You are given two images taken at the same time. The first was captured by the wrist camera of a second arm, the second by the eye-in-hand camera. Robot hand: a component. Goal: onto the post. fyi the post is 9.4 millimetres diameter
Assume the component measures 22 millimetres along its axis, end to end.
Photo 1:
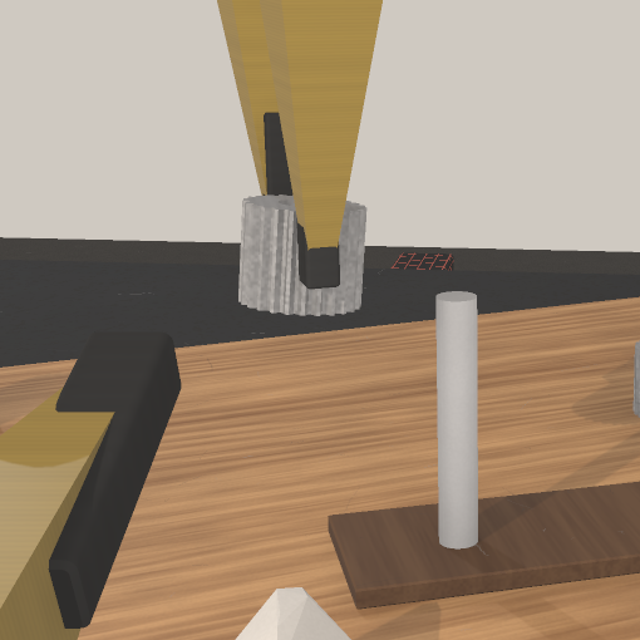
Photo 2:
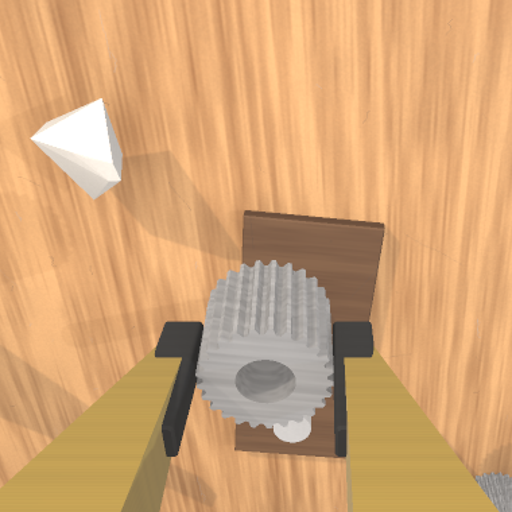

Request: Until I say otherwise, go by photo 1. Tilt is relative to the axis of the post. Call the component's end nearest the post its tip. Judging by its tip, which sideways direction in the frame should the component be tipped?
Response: Right
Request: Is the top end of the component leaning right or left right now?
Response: Right
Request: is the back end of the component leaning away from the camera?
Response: yes
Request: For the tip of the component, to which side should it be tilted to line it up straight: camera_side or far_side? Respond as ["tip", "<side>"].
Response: ["tip", "far_side"]
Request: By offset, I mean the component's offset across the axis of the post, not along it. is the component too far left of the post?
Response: yes
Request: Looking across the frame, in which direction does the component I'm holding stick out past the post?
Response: To the left.
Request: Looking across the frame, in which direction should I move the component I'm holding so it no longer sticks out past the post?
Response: To the right.
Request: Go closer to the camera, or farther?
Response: Farther.
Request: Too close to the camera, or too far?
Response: Too close.
